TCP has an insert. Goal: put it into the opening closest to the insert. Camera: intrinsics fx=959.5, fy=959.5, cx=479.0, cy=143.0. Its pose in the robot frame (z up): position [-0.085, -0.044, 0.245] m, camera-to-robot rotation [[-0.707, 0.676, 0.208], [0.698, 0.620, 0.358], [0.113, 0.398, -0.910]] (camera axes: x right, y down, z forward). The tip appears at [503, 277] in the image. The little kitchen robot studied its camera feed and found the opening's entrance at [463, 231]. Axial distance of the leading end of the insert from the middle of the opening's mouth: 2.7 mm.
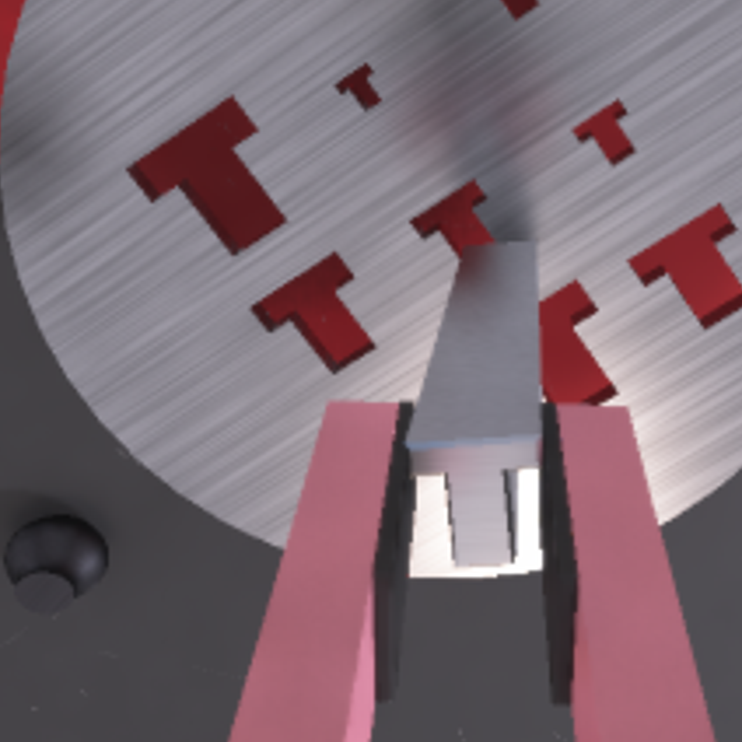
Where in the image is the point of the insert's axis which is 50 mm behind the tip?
[494, 355]
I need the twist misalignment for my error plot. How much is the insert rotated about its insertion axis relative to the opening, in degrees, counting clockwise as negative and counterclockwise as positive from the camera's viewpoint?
-28.7°
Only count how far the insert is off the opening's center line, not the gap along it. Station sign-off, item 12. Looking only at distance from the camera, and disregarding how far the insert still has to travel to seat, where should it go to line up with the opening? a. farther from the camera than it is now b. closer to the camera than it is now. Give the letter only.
b
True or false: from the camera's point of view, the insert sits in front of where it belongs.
False
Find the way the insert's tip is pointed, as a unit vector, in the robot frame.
[0.08, 0.31, -0.95]
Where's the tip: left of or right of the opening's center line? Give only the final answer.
right
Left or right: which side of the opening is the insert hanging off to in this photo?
right
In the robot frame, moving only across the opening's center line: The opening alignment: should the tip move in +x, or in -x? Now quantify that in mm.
-x, 0.7 mm
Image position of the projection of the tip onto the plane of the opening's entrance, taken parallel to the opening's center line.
[503, 273]
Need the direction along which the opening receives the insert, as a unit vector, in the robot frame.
[0.04, 0.20, -0.98]
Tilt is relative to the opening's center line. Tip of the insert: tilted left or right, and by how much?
Right by 3.0°
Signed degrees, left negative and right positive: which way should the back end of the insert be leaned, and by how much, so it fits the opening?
+3.0°
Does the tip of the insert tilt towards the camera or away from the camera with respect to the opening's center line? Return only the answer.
away
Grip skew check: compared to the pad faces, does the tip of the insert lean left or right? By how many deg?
right, 2.8 deg
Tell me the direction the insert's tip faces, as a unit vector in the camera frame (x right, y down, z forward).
[0.05, -0.13, 0.99]
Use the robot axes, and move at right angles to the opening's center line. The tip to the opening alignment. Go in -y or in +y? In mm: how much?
-y, 13.0 mm
